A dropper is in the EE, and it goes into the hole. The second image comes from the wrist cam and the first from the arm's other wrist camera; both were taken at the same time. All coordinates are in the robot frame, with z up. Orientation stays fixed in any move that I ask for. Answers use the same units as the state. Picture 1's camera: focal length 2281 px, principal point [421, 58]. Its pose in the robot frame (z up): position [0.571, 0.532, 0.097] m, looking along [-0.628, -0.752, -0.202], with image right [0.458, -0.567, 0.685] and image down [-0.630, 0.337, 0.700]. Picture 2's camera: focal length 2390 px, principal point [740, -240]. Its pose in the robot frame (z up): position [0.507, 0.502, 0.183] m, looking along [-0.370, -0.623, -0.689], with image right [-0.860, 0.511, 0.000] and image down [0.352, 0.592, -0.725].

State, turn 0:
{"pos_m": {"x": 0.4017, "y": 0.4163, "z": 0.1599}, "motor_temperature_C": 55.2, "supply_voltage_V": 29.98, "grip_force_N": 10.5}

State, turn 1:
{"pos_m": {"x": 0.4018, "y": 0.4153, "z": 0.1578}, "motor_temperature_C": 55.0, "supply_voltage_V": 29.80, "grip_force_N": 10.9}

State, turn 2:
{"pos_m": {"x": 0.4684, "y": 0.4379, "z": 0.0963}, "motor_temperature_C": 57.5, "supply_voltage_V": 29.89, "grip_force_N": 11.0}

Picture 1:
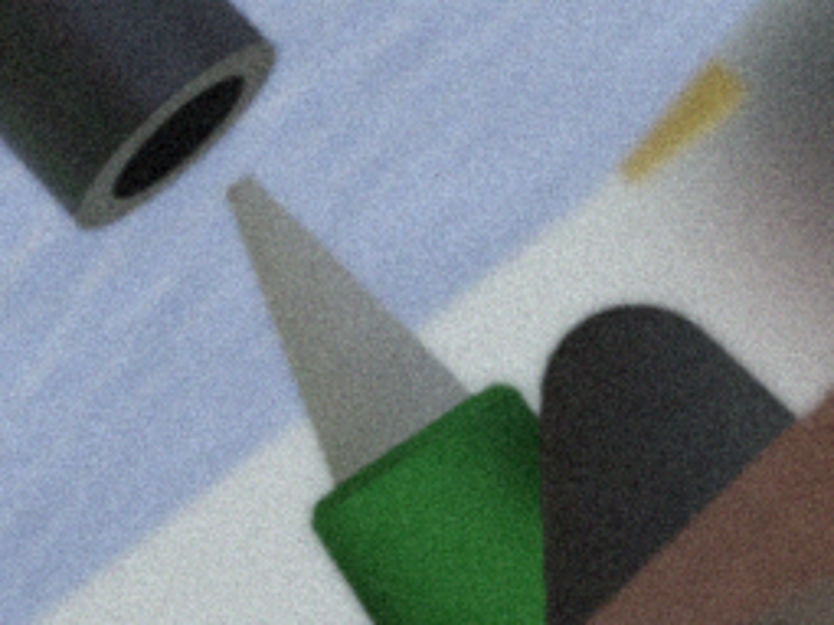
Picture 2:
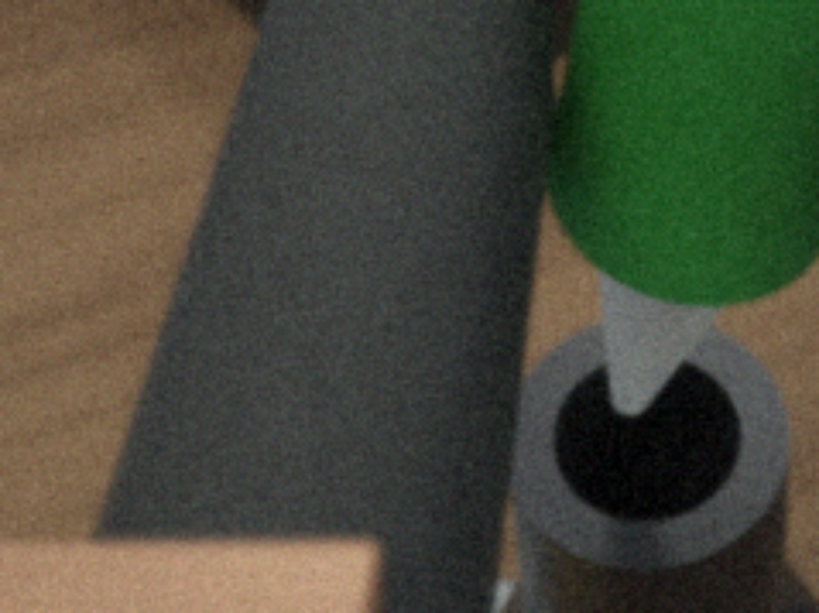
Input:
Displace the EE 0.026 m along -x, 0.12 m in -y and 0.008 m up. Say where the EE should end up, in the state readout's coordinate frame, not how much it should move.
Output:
{"x": 0.4424, "y": 0.3179, "z": 0.1043}

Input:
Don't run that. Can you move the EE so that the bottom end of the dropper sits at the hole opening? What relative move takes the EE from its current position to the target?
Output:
{"x": -0.0009, "y": 0.0001, "z": -0.0046}
